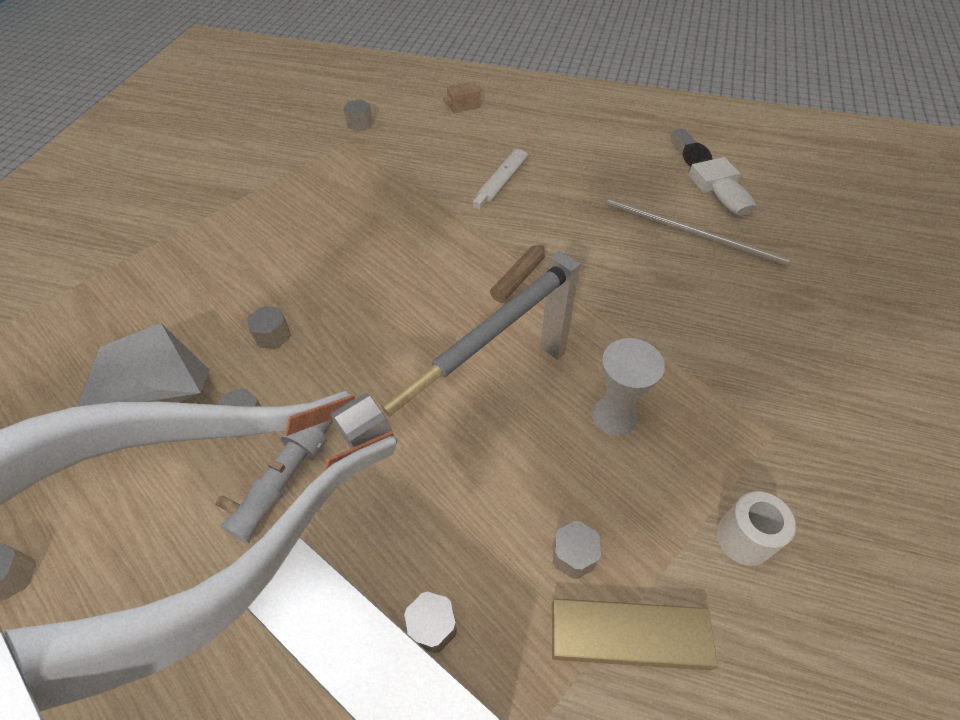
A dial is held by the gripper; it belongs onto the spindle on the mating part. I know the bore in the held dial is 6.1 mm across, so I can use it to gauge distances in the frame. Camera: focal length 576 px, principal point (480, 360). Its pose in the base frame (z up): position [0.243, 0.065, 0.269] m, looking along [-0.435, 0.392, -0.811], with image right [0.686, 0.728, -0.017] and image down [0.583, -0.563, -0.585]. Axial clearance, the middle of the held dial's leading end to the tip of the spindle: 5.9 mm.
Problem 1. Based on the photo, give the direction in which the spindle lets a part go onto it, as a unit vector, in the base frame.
[-0.02, 1.00, 0.00]

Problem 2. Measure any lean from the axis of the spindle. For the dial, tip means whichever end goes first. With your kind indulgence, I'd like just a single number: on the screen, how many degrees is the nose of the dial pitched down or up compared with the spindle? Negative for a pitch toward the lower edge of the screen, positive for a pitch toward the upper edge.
-6.0°
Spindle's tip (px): (385, 411)
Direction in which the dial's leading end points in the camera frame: [0.80, -0.51, 0.33]

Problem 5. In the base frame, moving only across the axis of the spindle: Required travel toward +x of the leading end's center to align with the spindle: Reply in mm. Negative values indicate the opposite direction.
-6.1
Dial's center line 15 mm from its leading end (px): (345, 435)

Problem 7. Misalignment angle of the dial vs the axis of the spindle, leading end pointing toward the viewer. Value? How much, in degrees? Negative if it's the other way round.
4.6

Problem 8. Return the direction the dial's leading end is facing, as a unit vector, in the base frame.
[0.11, 0.99, 0.02]
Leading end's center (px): (379, 414)
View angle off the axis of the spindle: 76.7°

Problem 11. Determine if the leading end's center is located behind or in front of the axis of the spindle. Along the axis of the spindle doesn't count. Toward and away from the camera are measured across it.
In front

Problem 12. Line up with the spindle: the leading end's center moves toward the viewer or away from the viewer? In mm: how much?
Away, 13.5 mm
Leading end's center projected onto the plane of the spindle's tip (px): (390, 404)

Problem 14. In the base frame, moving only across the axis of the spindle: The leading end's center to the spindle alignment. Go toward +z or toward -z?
-z
